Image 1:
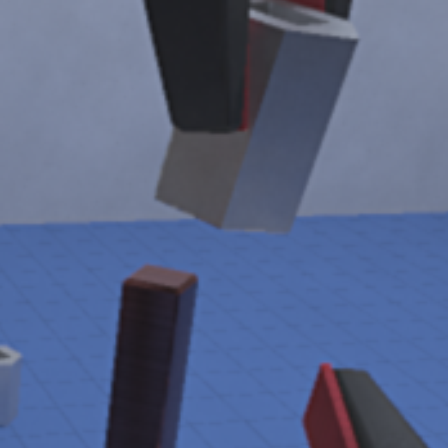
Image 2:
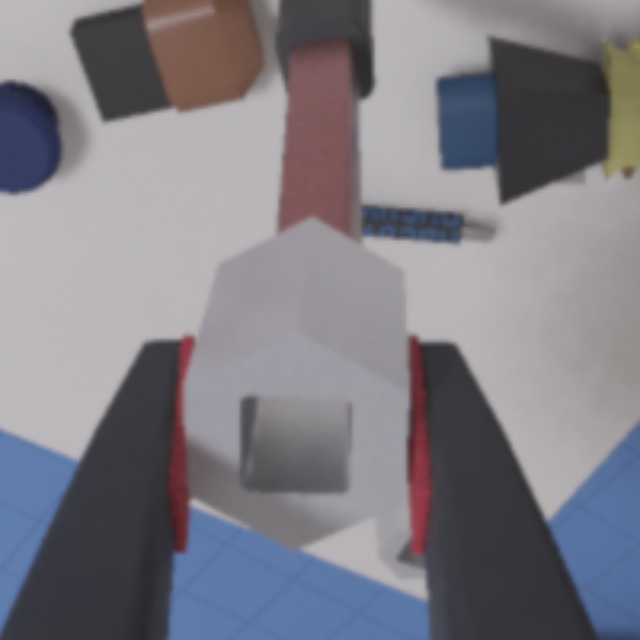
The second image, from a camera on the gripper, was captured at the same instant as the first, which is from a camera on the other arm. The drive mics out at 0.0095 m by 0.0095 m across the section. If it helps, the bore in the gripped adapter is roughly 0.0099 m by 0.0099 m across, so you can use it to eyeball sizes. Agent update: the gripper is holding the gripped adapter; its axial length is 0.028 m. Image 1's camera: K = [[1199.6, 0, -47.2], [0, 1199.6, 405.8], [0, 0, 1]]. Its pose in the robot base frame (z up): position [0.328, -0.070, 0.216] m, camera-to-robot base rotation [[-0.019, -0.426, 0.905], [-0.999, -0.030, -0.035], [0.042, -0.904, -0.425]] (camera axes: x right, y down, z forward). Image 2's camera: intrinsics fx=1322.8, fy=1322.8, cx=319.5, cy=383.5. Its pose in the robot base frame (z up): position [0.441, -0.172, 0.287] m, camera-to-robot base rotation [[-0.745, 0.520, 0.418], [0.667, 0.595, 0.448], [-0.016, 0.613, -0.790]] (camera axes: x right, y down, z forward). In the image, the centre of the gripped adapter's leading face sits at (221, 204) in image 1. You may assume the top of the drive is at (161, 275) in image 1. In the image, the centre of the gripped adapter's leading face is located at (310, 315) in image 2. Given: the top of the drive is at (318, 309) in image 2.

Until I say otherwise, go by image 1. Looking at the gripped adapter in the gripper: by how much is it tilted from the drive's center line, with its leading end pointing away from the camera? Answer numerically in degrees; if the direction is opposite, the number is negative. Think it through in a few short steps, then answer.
If it were straight, the gripped adapter would be seen about 75° from end-on
It's seen about 72° from end-on
Its rear end leans 75 - 72 = 3° toward the camera, so its leading end points away from the camera
Final answer: +3

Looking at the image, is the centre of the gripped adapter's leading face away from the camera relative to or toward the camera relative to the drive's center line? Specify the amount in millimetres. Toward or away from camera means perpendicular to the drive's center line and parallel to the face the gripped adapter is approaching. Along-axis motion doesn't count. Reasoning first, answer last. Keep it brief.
Image 1: leading end at (221, 204), drive at (161, 275)
Image 2: leading end at (310, 315), drive at (318, 309)
Let g be the gap along the axis, d the offset away from image 1's camera, and s the offset to the right in image 1
s ≈ 7.5 mm
In image 1 it looks 11.1 mm out along the axis: 0.95 g + 0.31 d - 0.01 s = 11.1
In image 2 it looks -0.8 mm across the axis (right is positive): -0.87 d - 0.5 s = -0.8
Solving: g = 12.9 mm, d = -3.4 mm
Final answer: Toward, 3.4 mm

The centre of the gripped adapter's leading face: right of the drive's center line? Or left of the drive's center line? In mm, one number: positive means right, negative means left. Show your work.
Leading end at (221, 204), drive at (161, 275)
Gap along the axis ≈ 12.9 mm
Pushed straight on, it lands at (210, 287)
Its miss has a component of 49.9 px right
Scale that way ≈ 6.68 px/mm
Offset = 49.9 / 6.68 = 7.5 mm
Final answer: +7.5

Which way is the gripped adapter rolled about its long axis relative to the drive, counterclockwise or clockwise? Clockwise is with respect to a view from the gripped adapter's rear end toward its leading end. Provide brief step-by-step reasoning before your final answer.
Across its leading end, its midline runs from (162, 177) to (285, 232)
Matched to the drive, that would run from (155, 180) to (291, 229)
So it's rolled about 13° clockwise
Final answer: Clockwise

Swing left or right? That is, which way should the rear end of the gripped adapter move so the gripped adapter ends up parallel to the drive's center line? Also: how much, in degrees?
Left, 9°

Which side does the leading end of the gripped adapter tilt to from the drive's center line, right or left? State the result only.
Left

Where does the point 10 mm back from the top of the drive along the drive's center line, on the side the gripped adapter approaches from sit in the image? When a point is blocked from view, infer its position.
(169, 212)

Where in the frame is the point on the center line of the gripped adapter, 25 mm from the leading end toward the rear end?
(277, 32)

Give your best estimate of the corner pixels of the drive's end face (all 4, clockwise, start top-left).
(127, 277), (146, 263), (194, 273), (177, 287)

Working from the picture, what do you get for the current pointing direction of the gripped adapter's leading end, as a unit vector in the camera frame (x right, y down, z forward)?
[-0.19, 0.85, 0.50]

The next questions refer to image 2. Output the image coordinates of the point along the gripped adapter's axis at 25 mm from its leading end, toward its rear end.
(297, 431)

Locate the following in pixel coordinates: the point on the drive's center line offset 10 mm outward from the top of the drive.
(317, 360)

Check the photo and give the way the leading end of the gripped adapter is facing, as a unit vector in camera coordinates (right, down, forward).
[0.04, -0.47, 0.88]

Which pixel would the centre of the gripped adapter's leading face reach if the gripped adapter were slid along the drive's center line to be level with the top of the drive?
(312, 251)

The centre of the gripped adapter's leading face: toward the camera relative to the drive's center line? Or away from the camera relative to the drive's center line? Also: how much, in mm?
Toward, 8.1 mm

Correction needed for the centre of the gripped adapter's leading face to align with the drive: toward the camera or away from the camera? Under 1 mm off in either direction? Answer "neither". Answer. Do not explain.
Away
